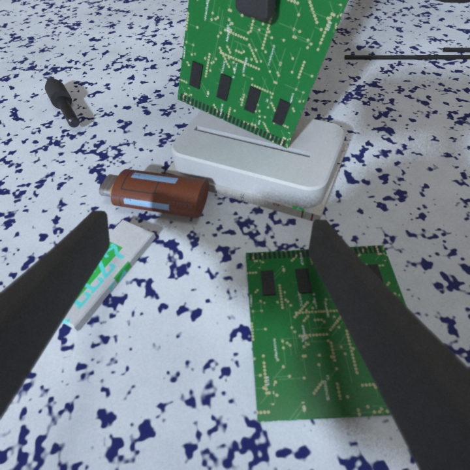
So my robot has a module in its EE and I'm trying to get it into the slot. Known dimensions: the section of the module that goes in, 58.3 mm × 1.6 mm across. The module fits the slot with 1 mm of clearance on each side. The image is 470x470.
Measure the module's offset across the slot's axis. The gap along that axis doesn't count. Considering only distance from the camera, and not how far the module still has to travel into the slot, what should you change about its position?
Move it closer to the camera
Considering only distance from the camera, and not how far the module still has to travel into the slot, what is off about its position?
It is too far from the camera
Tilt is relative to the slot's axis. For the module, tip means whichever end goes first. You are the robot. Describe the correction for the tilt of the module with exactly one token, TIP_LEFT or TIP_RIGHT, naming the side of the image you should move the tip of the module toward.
TIP_RIGHT
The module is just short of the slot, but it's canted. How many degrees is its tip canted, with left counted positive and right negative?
+15.7°
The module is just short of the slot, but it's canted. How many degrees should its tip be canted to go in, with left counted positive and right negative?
-15.7°
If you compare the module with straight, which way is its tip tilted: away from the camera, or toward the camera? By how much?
Toward the camera, 3.3 degrees
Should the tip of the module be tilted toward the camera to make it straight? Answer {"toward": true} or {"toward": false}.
{"toward": false}
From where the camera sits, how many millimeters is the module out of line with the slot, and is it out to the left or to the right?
9 mm, to the left
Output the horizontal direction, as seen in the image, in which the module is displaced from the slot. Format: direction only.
left
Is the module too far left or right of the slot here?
left
